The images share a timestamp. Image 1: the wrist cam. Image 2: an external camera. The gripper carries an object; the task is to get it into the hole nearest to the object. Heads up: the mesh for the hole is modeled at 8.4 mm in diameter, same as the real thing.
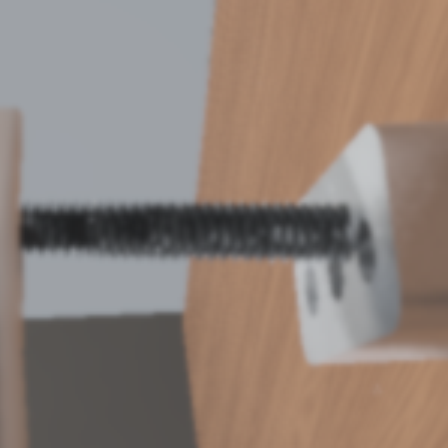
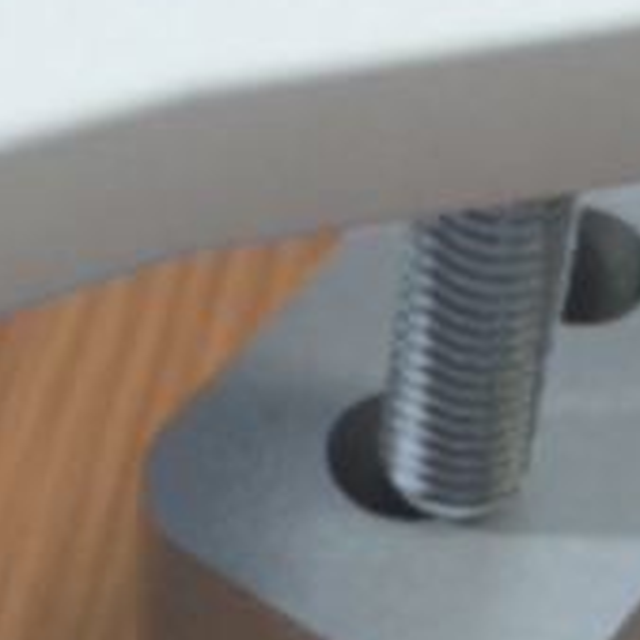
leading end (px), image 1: (348, 232)
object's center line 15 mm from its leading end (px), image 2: (481, 289)
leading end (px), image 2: (455, 454)
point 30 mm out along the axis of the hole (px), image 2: (451, 69)
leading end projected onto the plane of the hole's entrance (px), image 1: (362, 231)
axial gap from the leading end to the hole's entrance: 1.7 mm
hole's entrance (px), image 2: (406, 455)

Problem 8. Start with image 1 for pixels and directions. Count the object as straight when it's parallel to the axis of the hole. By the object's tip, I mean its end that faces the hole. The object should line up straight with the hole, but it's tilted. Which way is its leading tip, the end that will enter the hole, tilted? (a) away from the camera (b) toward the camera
a
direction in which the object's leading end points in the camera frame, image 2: [-0.09, 0.56, 0.83]
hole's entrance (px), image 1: (365, 251)

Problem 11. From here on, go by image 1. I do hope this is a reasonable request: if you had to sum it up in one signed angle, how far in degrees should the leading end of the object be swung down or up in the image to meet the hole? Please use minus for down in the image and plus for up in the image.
+3.2°
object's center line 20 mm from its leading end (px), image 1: (194, 230)
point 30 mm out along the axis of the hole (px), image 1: (130, 261)
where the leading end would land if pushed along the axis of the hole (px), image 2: (453, 474)

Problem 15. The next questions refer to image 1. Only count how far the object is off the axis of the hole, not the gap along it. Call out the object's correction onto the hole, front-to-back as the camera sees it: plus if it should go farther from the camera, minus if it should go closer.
-1.0 mm

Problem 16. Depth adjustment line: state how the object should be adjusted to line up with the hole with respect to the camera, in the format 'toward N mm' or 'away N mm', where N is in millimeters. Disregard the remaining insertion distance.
toward 1.0 mm

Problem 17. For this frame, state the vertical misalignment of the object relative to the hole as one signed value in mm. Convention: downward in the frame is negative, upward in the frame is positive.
+2.4 mm

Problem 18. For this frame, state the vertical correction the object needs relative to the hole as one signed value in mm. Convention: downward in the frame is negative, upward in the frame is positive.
-2.4 mm

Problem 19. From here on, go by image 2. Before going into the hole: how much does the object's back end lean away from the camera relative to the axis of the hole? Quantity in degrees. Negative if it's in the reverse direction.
-4.1

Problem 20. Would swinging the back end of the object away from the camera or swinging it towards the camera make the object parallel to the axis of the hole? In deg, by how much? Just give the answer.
4.1° away
